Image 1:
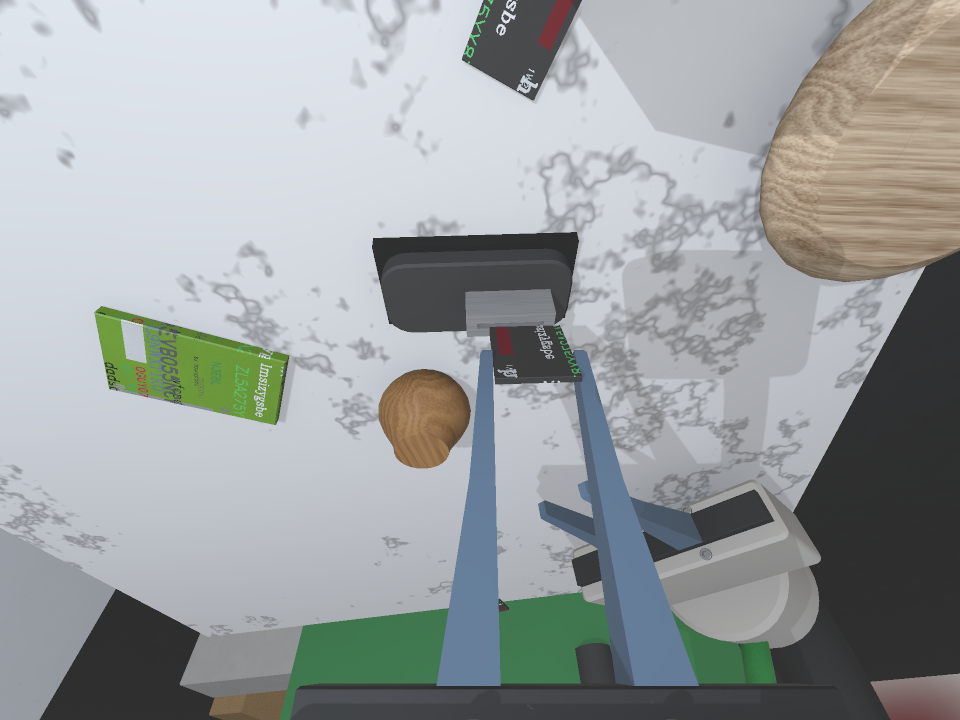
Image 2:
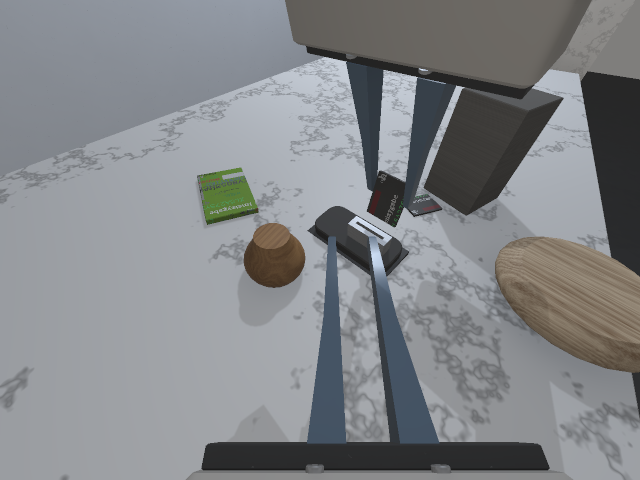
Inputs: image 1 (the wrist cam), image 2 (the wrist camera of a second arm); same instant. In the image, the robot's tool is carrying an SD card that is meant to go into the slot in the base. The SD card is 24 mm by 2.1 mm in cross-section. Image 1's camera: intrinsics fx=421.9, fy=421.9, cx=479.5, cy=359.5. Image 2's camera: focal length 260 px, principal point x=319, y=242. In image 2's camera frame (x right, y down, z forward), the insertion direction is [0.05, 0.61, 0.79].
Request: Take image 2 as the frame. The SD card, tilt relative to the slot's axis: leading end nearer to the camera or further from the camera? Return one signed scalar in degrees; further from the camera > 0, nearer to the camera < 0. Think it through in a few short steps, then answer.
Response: Leading end at x=380, y=218
30 mm back along its center line: x=394, y=180
If it were straight, that would be at x=387, y=186
The difference has a component of 7.8 px further from the camera
At about 1.03 px/mm, that's 7.8 / 1.03 = 7.6 mm
Its tail end leans asin(7.6 / 30) = 15° that way, so its leading end points nearer to the camera
Final answer: -15
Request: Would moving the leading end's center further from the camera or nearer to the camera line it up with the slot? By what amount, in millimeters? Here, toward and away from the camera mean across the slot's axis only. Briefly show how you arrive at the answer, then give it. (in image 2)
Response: Image 2: leading end at x=380, y=218, slot at x=369, y=230
Image 1: leading end at x=524, y=328, slot at x=510, y=325
Let g be the gap along the axis, d the offset away from image 2's camera, and s the offset to the right in image 2
s ≈ 6.5 mm
In image 2 it looks 9.0 mm out along the axis: 0.65 g + 0.76 d - 0.02 s = 9.0
In image 1 it looks 1.8 mm out along the axis: 0.68 g - 0.68 d - 0.26 s = 1.8
Solving: g = 9.2 mm, d = 4.1 mm
Final answer: 4.1 mm nearer
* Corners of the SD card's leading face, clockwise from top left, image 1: x=489, y=326, x=559, y=324, x=559, y=330, x=489, y=332
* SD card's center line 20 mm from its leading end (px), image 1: x=532, y=358
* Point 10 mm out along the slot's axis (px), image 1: x=512, y=344
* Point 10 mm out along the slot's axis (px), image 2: x=370, y=221
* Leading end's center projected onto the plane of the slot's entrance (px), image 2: x=379, y=227
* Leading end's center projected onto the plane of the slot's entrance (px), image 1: x=521, y=310
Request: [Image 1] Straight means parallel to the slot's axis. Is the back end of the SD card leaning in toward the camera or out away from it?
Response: toward
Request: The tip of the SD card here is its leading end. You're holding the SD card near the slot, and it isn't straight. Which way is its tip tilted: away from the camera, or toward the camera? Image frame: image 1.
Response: away
